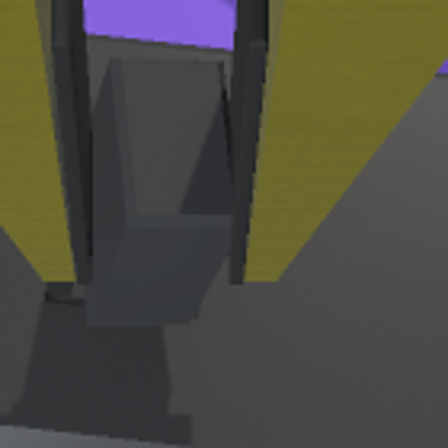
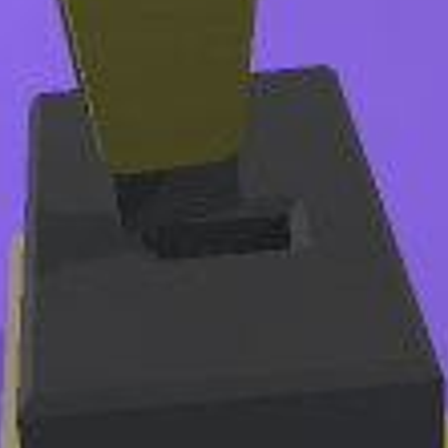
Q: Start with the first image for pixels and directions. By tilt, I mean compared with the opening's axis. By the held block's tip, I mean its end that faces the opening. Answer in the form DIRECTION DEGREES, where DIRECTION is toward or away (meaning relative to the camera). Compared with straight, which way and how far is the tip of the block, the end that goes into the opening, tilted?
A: away 2
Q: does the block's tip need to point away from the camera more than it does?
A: no
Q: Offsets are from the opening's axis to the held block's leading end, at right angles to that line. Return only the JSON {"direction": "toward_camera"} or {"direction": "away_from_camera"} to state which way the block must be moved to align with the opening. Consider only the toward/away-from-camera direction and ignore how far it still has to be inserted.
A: {"direction": "away_from_camera"}
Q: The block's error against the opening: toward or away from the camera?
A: Toward
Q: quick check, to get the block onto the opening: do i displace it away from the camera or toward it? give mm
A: away from the camera, 6.0 mm
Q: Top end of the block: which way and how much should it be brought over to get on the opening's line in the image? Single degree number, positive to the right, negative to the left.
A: -12°
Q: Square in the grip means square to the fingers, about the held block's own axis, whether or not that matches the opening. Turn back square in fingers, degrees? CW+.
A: +6°
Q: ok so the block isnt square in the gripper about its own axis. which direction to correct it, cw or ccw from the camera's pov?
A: cw
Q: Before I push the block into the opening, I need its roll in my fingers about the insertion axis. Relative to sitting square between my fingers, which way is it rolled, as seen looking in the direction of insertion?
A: Counterclockwise
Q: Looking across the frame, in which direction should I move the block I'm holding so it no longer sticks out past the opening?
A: To the right.
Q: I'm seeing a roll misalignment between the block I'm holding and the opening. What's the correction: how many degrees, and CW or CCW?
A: 13° CW
